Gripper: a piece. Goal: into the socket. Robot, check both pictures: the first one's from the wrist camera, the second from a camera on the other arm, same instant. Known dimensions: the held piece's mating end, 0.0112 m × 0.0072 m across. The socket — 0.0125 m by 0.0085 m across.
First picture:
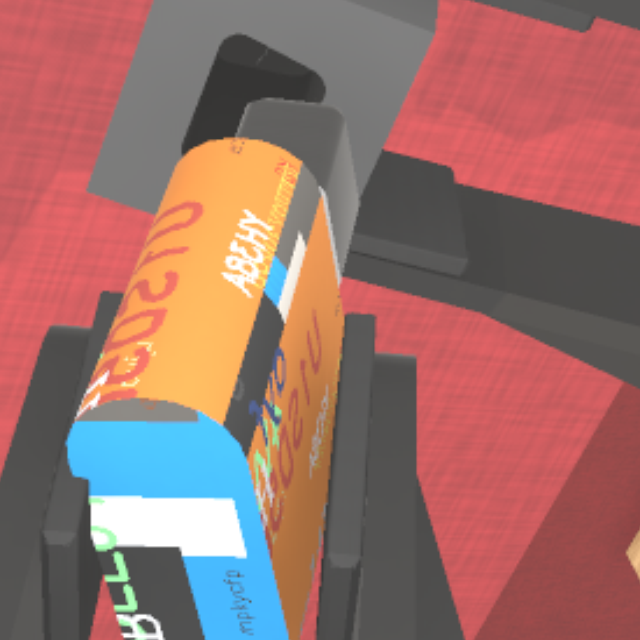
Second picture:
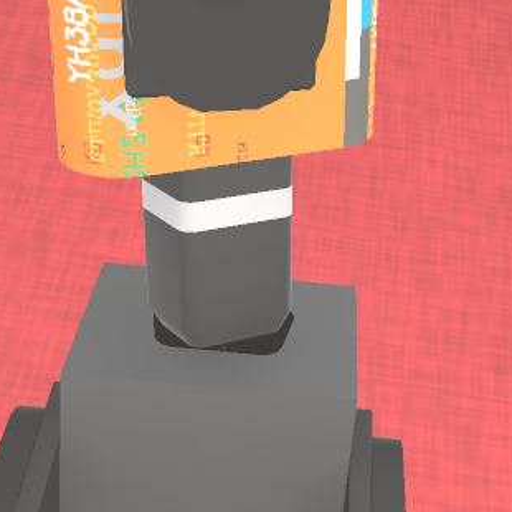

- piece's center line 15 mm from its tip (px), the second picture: (222, 152)
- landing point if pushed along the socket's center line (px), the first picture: (312, 129)
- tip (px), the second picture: (224, 324)
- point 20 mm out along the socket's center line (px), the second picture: (237, 107)
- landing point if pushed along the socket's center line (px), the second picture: (222, 352)
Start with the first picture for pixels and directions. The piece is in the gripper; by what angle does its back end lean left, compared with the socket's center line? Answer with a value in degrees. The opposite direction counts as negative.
+3.0
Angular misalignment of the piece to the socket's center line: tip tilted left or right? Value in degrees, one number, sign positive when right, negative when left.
+3.0
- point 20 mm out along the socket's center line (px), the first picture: (211, 278)
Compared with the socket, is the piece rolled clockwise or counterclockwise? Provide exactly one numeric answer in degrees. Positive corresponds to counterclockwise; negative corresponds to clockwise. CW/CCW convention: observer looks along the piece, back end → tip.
+27.4
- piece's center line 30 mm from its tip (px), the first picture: (219, 446)
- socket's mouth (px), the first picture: (254, 115)
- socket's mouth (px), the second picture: (221, 326)
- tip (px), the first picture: (308, 148)
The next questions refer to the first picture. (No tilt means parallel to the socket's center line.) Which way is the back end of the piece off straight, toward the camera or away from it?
Away from the camera, by 4.3°.
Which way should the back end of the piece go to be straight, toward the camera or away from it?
Toward the camera, by 4.3°.
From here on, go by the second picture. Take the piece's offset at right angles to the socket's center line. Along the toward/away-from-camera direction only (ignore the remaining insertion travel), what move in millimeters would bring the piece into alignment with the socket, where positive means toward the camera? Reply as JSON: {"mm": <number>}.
{"mm": -4.4}
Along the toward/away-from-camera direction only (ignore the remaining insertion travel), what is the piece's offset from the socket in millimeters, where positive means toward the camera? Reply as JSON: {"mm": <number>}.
{"mm": 4.4}
